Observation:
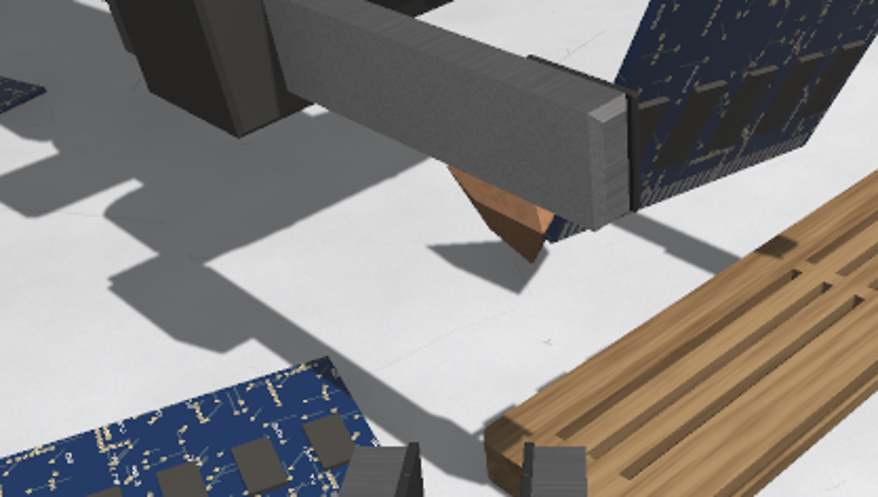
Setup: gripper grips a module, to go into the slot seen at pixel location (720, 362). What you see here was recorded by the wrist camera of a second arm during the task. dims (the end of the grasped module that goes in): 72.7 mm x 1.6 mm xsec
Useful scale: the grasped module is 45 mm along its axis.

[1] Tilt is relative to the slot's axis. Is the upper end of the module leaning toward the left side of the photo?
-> No
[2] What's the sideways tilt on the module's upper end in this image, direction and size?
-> Right, 24°
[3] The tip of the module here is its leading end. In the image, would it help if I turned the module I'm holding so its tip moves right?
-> Yes
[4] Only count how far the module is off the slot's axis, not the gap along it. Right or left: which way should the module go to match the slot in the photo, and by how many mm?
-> Right, 8 mm
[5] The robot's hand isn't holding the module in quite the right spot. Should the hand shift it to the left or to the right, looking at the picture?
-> It should shift it to the right.
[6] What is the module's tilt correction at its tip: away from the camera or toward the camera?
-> The tip needs 7° toward the camera.
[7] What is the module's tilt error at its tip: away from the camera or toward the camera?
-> The tip is off by 7° away from the camera.
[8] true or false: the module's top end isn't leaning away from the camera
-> true
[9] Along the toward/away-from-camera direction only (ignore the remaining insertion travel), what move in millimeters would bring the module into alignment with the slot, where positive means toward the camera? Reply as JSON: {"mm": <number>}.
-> {"mm": 4}
